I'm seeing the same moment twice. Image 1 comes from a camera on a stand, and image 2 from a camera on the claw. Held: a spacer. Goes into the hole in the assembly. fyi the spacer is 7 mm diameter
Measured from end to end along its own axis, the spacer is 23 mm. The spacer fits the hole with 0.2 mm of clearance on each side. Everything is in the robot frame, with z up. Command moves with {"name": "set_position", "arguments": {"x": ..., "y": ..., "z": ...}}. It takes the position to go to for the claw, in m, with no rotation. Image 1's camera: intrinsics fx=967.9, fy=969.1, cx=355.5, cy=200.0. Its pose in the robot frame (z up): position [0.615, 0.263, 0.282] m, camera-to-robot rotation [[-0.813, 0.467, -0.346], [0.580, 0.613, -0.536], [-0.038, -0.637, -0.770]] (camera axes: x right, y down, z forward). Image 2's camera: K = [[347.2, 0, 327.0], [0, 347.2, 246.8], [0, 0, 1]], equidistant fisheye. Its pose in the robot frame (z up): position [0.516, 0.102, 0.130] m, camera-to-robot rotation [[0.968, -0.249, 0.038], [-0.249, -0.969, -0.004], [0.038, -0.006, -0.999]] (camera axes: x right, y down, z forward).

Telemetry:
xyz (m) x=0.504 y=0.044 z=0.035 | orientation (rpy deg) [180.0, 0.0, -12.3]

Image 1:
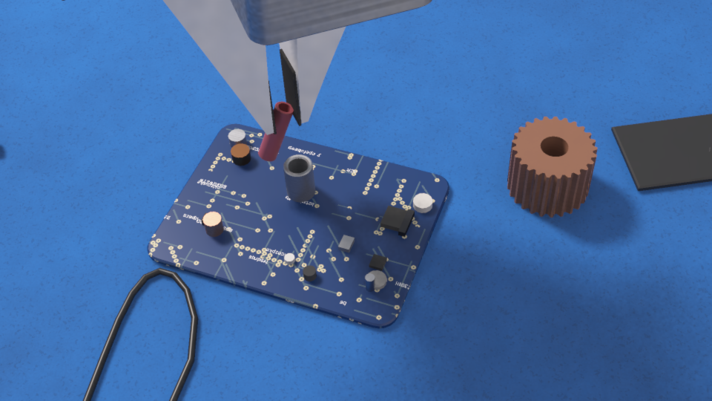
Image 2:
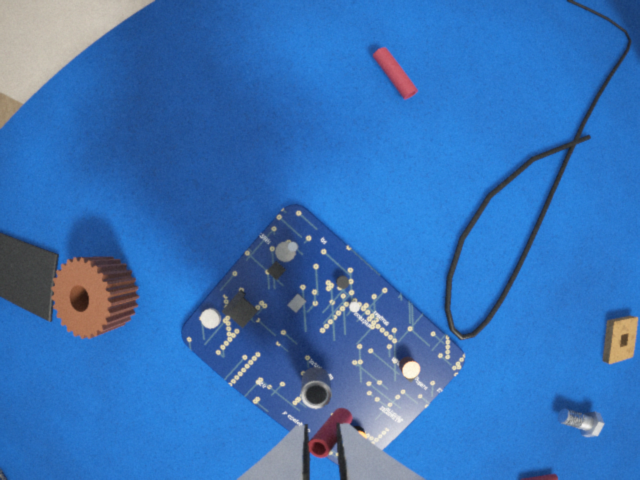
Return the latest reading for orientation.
[180.0, 0.0, -12.3]

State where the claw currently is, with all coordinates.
x=0.504 y=0.044 z=0.035

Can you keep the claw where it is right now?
{"name": "set_position", "arguments": {"x": 0.504, "y": 0.044, "z": 0.035}}
